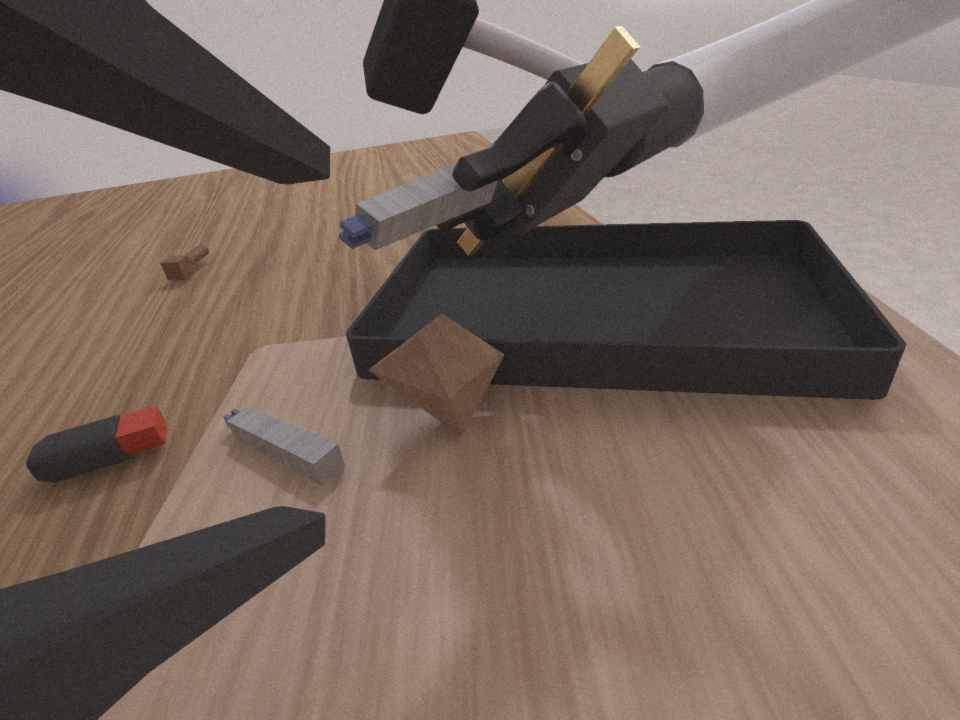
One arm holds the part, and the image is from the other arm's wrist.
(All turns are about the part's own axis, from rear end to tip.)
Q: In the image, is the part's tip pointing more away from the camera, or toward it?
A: toward

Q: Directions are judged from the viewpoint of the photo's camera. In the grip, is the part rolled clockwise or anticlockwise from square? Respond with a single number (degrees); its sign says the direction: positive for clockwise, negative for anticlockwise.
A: -17
